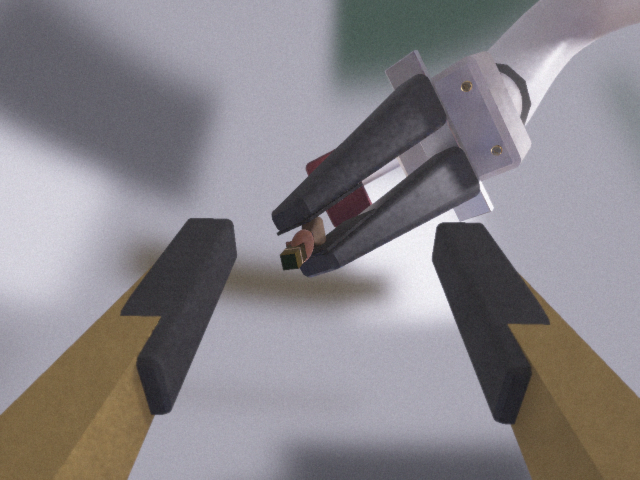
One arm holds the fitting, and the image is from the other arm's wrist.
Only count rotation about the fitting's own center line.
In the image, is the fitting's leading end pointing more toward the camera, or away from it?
toward
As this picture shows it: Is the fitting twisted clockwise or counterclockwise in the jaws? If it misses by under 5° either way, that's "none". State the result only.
clockwise
